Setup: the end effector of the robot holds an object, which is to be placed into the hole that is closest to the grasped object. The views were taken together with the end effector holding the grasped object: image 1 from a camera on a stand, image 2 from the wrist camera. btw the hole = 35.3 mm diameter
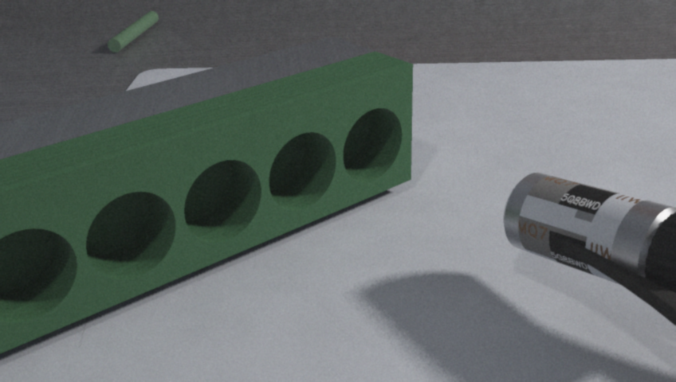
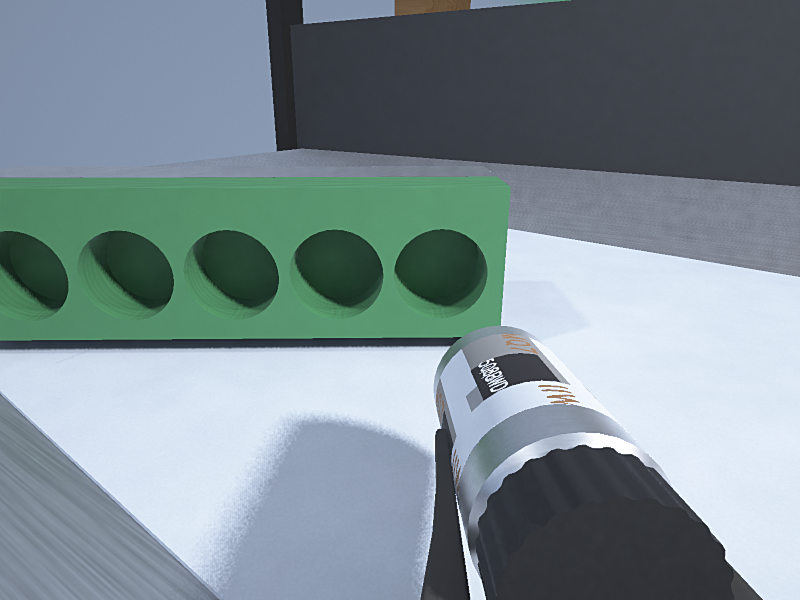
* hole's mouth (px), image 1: (373, 145)
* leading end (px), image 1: (525, 209)
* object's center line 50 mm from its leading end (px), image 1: (646, 246)
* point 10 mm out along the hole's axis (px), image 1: (388, 152)
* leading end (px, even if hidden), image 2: (495, 383)
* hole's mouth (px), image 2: (440, 275)
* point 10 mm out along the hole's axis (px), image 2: (443, 283)
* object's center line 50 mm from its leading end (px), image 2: (560, 506)
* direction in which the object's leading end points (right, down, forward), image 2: [-0.02, -0.22, 0.97]
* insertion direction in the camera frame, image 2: [-0.02, -0.35, 0.94]
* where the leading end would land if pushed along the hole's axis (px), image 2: (455, 276)
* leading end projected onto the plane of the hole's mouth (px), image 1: (382, 143)
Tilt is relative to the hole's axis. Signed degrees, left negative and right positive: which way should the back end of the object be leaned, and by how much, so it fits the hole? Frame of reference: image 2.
-2.9°
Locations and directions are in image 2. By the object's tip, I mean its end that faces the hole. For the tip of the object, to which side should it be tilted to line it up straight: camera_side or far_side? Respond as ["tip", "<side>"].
["tip", "camera_side"]
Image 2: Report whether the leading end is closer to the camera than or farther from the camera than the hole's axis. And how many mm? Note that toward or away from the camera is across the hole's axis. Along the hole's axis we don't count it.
farther, 2.3 mm
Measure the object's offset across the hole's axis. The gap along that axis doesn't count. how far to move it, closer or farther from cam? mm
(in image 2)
closer, 2.3 mm
